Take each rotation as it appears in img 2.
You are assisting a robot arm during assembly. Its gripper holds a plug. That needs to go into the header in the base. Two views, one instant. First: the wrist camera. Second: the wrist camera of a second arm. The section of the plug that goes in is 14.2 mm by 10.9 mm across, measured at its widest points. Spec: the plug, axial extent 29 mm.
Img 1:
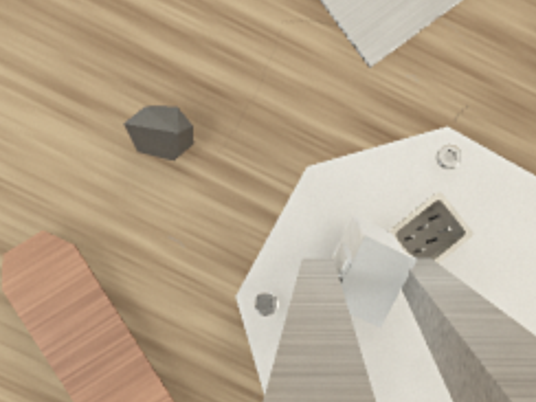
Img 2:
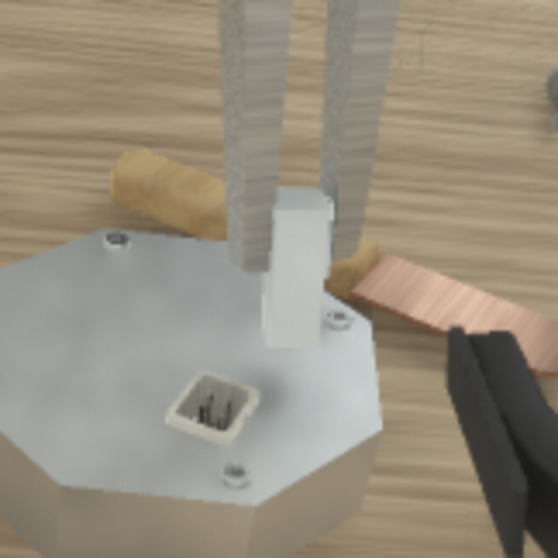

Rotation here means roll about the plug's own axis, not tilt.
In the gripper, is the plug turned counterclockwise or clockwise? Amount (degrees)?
25 degrees clockwise
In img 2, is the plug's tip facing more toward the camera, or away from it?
Away
